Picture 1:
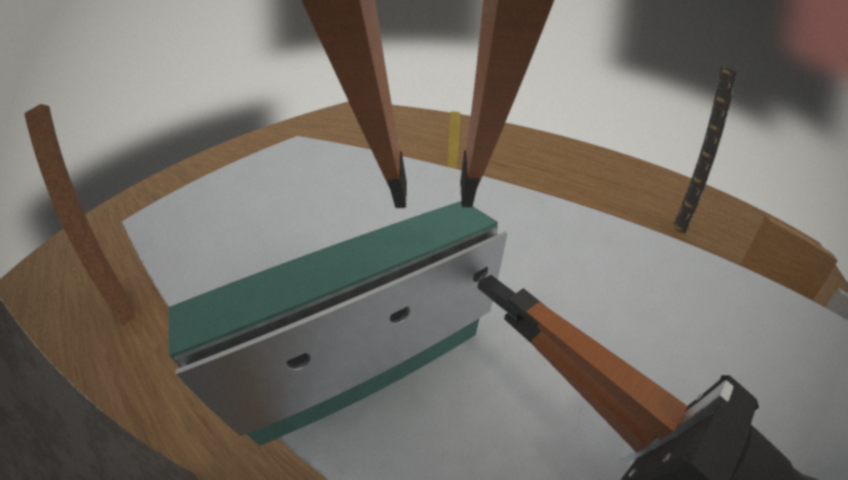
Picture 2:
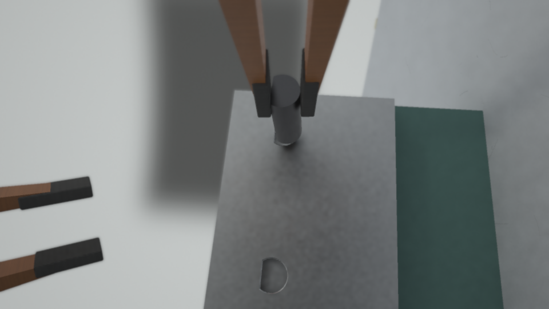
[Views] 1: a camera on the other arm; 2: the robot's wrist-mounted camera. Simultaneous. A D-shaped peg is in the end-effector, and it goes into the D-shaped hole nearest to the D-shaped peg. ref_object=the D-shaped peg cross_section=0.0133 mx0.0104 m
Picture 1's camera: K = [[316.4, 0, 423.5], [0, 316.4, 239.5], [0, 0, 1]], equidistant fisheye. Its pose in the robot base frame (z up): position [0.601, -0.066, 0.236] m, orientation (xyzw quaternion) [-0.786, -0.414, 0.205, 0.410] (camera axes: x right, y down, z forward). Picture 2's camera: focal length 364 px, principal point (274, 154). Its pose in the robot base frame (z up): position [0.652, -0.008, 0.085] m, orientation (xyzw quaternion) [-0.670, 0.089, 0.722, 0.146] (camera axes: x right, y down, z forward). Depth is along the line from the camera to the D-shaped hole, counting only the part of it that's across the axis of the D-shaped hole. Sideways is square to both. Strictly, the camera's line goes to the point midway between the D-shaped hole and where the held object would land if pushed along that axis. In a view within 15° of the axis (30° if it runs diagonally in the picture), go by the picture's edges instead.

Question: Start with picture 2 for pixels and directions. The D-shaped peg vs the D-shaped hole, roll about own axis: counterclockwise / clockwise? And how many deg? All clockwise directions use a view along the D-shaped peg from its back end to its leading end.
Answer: clockwise, 3°
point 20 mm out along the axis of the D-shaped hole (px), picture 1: (501, 290)
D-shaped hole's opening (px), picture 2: (283, 131)
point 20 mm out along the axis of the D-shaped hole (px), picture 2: (281, 112)
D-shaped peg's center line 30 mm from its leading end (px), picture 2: (282, 98)
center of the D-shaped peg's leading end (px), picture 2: (287, 130)
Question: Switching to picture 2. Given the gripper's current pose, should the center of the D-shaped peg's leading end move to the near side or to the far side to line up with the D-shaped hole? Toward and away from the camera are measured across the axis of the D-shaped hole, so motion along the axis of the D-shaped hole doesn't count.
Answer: far side
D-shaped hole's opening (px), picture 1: (480, 274)
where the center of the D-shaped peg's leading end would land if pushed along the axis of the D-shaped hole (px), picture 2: (287, 134)
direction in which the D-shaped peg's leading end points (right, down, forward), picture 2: [0.09, 0.33, 0.94]
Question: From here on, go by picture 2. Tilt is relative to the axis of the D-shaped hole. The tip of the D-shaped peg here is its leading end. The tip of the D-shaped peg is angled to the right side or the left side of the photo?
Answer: It is angled to the right side.
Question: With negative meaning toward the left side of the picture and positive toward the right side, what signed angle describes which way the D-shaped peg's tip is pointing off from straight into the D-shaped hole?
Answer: +2°
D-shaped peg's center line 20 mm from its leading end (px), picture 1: (505, 298)
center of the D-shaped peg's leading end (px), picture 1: (484, 281)
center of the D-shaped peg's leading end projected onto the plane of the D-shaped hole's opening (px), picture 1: (478, 277)
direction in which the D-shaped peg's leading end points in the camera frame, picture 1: [-0.58, -0.46, 0.68]
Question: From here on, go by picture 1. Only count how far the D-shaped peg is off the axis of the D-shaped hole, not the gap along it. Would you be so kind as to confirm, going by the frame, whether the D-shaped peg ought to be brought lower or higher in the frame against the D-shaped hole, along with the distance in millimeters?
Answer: Higher, 2.4 mm
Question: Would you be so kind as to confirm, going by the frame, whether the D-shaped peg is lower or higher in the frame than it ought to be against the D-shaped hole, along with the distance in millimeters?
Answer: Lower, 2.4 mm
